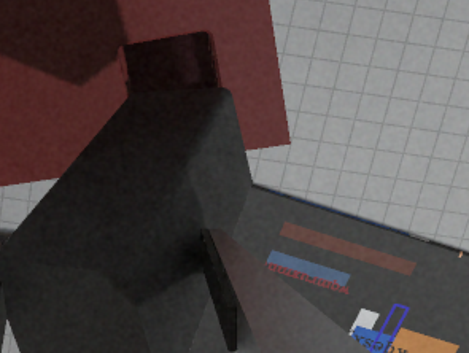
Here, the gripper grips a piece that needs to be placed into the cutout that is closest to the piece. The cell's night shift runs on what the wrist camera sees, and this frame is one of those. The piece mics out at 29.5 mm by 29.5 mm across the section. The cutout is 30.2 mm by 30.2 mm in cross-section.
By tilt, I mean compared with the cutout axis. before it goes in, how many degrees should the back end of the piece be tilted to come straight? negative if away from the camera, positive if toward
+3.8°

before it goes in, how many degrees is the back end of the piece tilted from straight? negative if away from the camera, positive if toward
-3.8°

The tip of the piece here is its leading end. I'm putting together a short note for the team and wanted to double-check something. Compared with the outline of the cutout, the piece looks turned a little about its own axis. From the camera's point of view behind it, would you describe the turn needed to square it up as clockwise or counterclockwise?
Clockwise

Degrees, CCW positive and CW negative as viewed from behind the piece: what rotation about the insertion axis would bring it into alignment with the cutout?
-3.1°

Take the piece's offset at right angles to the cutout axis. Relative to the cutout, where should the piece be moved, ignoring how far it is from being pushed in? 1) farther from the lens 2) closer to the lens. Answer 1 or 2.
2

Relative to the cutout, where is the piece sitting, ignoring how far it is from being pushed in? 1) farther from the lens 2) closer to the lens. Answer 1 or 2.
1

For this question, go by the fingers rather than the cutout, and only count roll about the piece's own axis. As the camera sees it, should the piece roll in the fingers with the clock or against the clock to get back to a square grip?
with the clock

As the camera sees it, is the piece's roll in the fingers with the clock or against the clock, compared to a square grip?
against the clock

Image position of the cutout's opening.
(170, 82)

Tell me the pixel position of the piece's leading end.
(189, 139)

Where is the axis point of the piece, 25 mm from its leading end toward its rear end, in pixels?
(157, 192)

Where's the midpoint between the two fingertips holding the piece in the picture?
(106, 252)

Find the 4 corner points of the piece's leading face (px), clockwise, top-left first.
(127, 93), (230, 87), (254, 187), (152, 184)

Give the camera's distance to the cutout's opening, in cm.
20.0 cm

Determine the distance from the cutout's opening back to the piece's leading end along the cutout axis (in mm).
34

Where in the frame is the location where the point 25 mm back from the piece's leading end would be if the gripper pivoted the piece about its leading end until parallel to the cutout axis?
(196, 187)

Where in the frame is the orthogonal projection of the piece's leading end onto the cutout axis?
(175, 128)

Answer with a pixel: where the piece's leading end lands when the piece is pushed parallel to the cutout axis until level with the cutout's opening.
(182, 91)
